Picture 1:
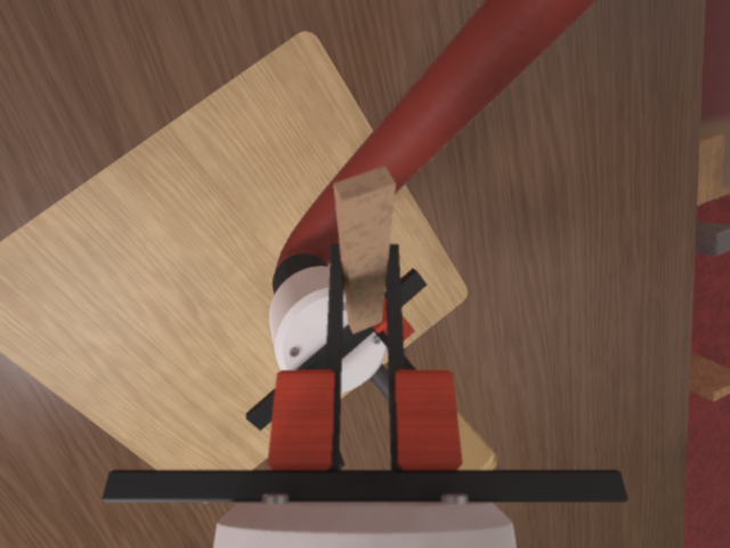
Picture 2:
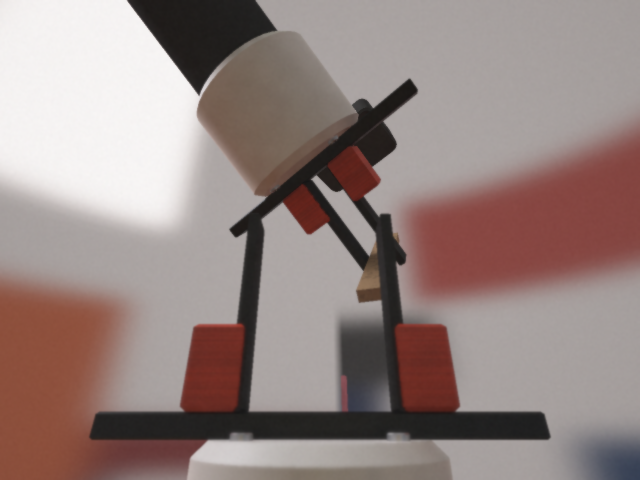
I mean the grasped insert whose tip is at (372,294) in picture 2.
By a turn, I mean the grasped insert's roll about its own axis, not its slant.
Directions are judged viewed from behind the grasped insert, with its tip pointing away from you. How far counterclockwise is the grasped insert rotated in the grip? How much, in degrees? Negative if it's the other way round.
+24
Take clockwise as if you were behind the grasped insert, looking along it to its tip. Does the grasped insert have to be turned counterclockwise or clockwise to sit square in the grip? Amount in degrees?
24° clockwise
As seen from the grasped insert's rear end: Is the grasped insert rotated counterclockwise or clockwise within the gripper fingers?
Counterclockwise
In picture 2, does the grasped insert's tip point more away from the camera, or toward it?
Toward
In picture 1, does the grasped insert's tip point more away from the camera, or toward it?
Away
